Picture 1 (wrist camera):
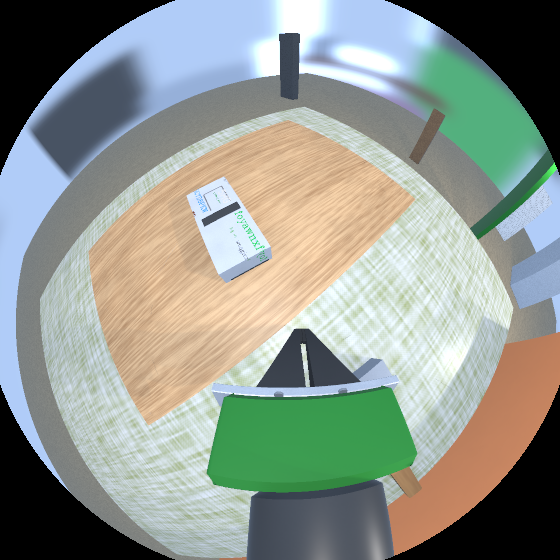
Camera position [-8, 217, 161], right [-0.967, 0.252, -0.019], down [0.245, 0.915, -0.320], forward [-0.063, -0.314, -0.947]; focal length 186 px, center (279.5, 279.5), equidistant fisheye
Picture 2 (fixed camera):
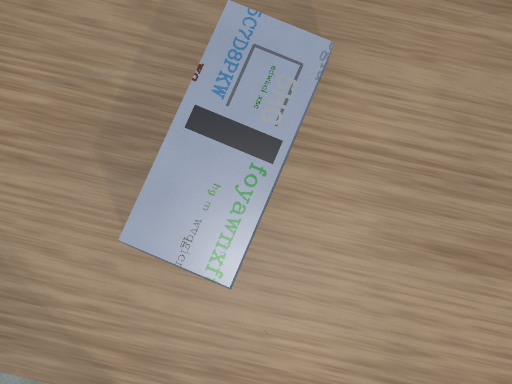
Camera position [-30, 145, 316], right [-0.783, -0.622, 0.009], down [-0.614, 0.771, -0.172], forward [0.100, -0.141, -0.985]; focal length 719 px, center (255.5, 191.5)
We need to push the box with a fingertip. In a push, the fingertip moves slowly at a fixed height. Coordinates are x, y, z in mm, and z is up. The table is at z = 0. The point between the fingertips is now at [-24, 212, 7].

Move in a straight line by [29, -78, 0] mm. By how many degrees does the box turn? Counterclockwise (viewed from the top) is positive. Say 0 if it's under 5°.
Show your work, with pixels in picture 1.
The push goes from [301, 330] to [247, 255].
In picture 1, it goes mostly up.
The center of mass is at [223, 222].
The push's line passes through the center of mass.
Pushing up, through the center of mass, slides it with almost no turn.
Answer: 0

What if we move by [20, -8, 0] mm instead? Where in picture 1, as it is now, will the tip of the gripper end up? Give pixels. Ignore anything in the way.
[275, 327]

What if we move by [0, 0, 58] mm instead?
[311, 323]

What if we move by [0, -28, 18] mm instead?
[293, 292]
